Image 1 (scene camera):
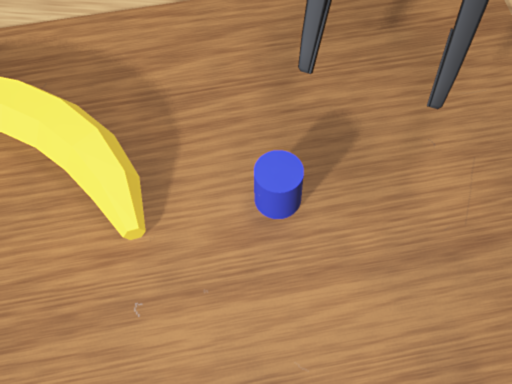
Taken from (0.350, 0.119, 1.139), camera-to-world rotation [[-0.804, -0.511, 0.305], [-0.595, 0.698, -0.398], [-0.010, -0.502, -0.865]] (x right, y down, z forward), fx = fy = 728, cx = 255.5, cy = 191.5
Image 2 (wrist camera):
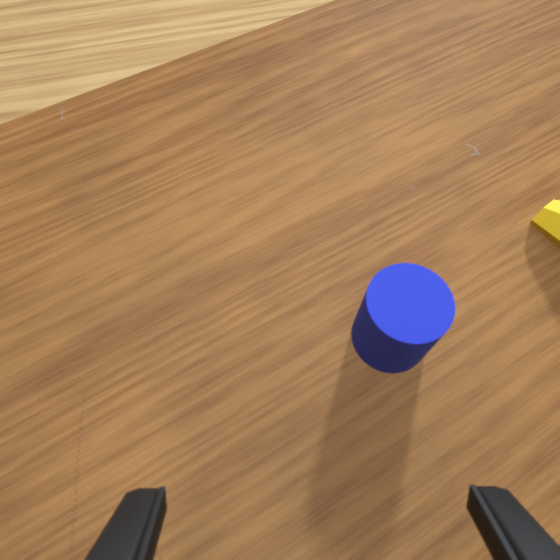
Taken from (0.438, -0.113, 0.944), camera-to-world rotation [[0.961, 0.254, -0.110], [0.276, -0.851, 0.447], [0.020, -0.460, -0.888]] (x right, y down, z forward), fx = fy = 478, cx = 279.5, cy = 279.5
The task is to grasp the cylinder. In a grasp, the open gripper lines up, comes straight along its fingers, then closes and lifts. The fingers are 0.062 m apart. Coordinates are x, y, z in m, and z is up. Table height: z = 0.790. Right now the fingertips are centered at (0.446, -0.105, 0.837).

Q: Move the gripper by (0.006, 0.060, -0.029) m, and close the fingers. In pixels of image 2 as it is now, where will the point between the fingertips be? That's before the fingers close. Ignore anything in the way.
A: (374, 305)

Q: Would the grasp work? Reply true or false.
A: true

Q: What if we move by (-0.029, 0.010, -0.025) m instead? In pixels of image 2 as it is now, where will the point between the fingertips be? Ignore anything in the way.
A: (212, 428)

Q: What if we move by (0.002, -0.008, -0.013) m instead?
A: (313, 541)

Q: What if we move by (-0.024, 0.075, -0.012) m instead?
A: (297, 215)

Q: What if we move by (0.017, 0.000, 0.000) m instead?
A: (401, 522)

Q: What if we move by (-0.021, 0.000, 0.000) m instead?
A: (221, 466)

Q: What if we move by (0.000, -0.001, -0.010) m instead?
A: (312, 505)
